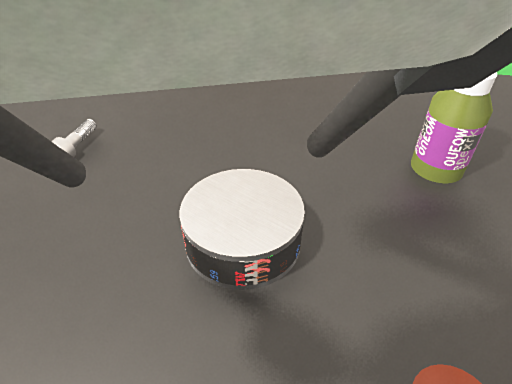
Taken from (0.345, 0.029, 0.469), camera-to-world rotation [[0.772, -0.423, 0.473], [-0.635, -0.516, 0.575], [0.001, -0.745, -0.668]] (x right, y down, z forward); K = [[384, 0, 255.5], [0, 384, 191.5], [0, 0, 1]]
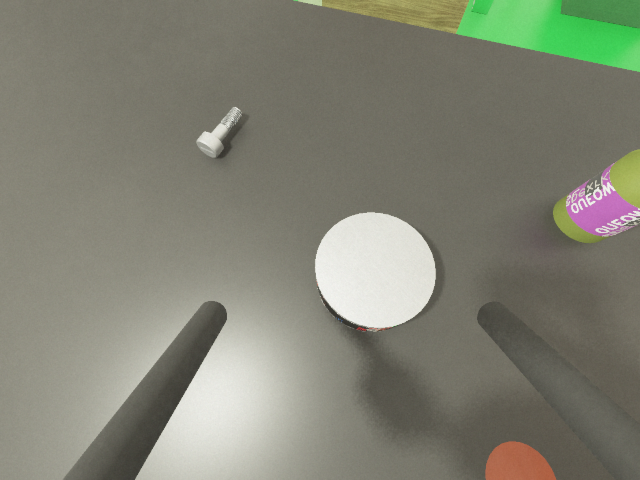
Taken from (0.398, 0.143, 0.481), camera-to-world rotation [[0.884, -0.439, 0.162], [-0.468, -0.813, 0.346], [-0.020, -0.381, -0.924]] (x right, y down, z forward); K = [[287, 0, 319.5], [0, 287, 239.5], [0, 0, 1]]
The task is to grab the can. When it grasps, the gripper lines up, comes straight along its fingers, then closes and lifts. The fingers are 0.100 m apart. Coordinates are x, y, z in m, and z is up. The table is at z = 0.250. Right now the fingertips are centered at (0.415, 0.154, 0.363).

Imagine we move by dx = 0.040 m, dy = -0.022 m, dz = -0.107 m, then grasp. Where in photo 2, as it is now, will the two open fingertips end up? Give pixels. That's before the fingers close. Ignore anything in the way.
(334, 334) and (469, 334)

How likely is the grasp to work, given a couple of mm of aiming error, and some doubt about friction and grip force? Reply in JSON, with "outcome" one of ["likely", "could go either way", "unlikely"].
{"outcome": "unlikely"}

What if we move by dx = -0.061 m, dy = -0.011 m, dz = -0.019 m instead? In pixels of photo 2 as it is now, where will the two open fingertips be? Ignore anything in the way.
(117, 411) and (354, 414)

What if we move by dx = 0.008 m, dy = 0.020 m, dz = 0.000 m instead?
(229, 263) and (461, 263)

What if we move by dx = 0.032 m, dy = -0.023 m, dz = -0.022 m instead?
(323, 331) and (540, 332)

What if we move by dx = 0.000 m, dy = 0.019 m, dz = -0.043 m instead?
(240, 294) and (416, 294)

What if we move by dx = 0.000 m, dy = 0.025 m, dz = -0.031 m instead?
(228, 279) and (416, 279)

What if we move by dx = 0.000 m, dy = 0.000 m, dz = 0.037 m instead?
(187, 293) and (539, 294)

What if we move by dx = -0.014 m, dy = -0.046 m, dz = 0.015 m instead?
(224, 467) and (567, 472)
